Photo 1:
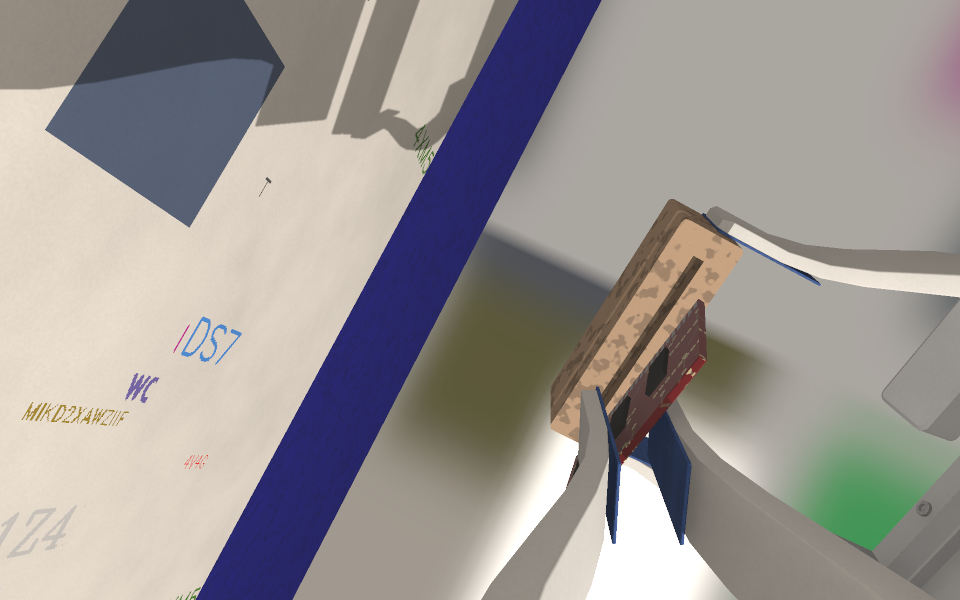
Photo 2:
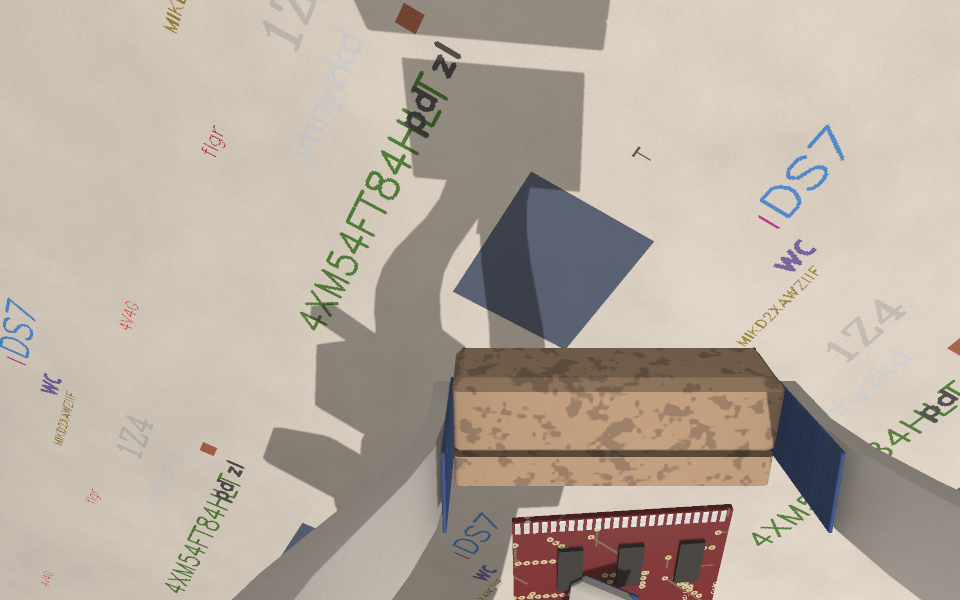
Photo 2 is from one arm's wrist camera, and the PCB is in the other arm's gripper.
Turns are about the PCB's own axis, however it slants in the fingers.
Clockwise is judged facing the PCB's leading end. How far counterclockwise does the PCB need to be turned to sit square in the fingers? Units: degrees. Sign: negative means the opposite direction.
-30.8
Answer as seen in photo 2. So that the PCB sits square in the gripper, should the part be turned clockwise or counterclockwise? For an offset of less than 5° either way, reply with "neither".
Clockwise
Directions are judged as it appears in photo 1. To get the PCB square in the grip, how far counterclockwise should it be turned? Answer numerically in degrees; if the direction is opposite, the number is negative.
+30.8
